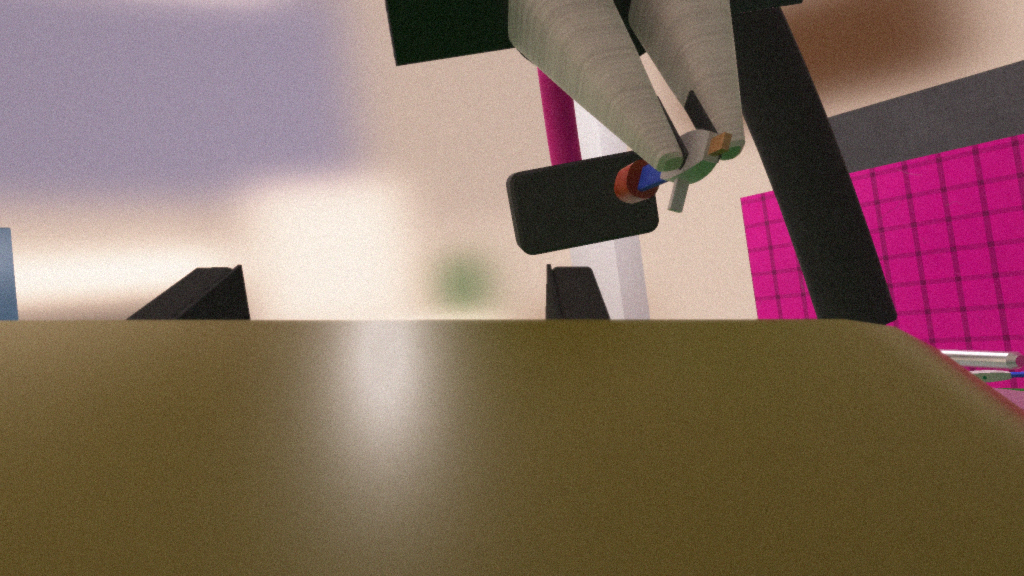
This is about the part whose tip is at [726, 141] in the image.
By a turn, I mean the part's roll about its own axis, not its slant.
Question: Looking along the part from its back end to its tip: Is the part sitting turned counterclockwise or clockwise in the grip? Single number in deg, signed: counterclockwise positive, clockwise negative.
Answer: 26.0

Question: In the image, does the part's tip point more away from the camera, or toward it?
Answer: toward

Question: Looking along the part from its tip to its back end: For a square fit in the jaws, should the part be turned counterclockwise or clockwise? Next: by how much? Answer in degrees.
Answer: counterclockwise, 26.0 degrees
